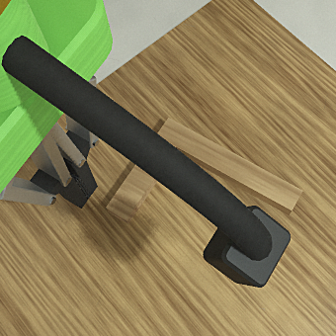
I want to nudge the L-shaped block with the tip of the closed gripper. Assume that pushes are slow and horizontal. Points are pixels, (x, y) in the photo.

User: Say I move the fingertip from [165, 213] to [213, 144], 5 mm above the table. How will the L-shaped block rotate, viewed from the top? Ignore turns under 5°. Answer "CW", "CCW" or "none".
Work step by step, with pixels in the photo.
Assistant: In the photo, it goes mostly up.
The center of mass is at [196, 170].
The push's line passes through the center of mass.
Pushing up, through the center of mass, slides it with almost no turn.
Answer: none
